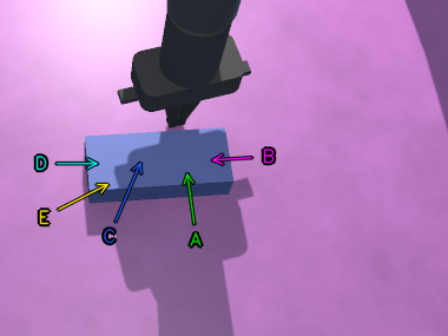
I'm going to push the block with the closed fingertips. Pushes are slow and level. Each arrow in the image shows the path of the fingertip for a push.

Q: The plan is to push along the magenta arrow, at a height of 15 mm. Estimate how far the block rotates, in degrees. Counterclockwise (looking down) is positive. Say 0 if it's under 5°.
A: 0

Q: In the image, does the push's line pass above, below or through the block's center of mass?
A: Through it

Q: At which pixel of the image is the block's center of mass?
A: (157, 165)
